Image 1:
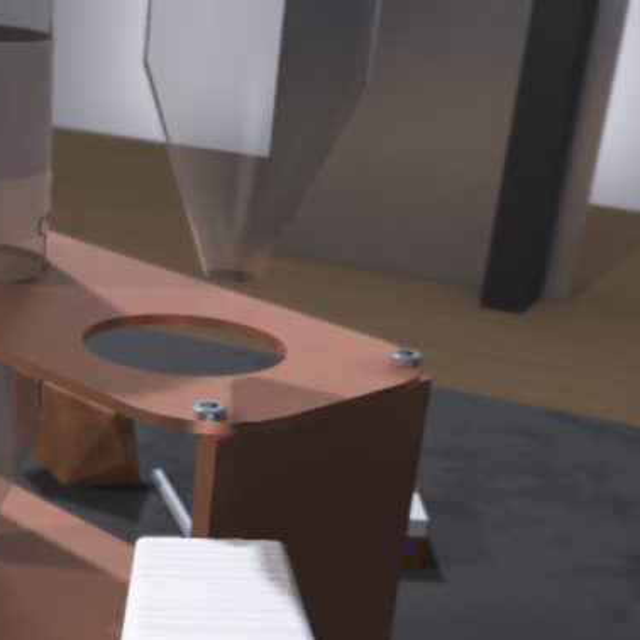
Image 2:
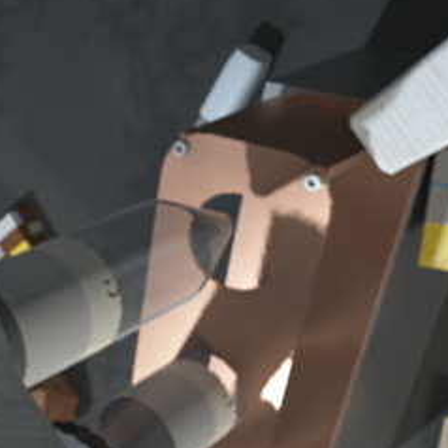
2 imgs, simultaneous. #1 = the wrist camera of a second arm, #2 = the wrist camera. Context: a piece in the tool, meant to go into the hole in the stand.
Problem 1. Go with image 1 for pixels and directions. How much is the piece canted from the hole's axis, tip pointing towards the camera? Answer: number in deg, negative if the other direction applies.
1
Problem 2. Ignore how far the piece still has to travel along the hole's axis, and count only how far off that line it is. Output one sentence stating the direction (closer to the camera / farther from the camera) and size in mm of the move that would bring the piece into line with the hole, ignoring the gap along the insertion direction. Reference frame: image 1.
Move it 7.7 mm farther from the camera.
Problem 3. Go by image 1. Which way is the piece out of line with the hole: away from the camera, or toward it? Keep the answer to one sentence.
It is out of line toward the camera.
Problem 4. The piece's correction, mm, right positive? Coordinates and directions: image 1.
-5.5 mm
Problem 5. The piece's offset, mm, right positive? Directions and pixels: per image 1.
5.5 mm
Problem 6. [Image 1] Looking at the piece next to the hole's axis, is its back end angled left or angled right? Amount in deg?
right, 1°
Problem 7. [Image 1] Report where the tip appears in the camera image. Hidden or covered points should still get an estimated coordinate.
(231, 275)
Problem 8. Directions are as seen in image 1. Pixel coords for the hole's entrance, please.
(184, 343)
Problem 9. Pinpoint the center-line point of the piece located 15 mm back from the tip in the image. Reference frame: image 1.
(245, 154)
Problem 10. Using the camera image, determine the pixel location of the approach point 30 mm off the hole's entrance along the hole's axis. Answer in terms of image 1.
(202, 114)
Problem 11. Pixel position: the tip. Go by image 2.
(221, 225)
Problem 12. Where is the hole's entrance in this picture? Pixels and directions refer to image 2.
(233, 242)
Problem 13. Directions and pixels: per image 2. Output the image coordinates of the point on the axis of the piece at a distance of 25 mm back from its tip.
(161, 253)
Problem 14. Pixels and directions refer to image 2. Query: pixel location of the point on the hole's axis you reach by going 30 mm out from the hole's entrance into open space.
(168, 277)
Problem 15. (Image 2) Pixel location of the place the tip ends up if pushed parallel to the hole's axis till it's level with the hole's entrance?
(245, 213)
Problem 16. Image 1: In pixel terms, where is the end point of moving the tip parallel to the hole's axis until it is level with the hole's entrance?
(223, 363)
